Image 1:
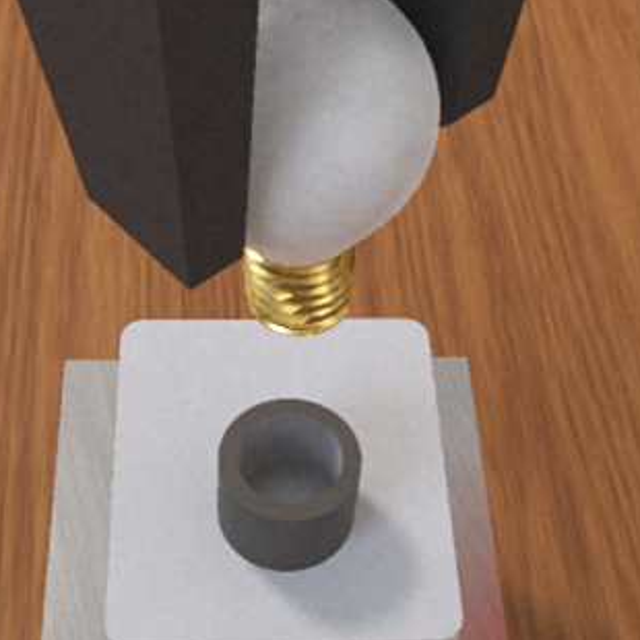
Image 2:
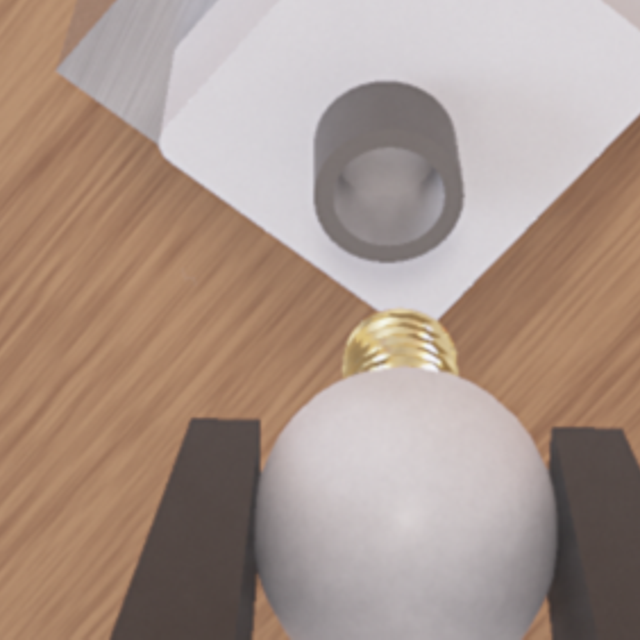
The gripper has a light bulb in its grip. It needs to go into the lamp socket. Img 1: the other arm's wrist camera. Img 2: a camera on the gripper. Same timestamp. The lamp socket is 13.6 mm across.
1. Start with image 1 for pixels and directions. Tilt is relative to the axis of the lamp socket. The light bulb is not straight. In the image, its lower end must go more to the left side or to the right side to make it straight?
left
